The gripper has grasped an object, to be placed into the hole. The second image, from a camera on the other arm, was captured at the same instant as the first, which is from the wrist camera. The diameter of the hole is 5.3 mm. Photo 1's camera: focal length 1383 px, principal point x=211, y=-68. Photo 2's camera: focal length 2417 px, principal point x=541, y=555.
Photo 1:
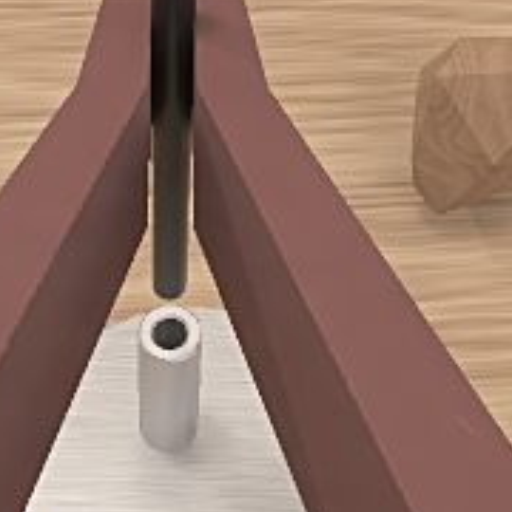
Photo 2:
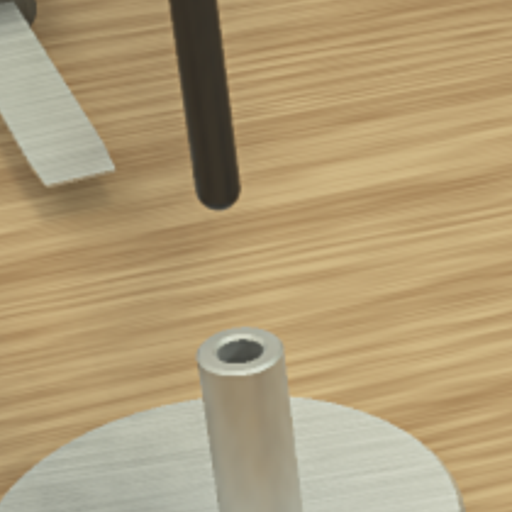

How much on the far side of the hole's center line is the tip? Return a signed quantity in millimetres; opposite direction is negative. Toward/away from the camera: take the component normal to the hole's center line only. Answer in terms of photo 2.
3.0

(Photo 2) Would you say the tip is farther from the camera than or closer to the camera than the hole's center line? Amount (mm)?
3.0 mm farther

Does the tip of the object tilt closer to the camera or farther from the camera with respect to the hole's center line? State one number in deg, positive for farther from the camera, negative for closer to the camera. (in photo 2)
0

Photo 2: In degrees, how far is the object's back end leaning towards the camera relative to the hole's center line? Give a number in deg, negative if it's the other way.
0
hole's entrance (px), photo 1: x=170, y=332
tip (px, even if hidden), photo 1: x=169, y=291
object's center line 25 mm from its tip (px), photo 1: x=170, y=187
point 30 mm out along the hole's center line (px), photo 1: x=171, y=218
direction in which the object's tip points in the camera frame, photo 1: [-0.03, 0.72, 0.70]
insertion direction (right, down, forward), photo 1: [-0.03, 0.72, 0.70]
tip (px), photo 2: x=220, y=207
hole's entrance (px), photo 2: x=239, y=348
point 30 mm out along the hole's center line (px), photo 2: x=207, y=106
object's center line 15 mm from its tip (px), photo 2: x=203, y=82
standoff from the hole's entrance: 16.3 mm
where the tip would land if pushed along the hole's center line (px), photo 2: x=237, y=334
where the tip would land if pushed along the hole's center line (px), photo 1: x=168, y=350
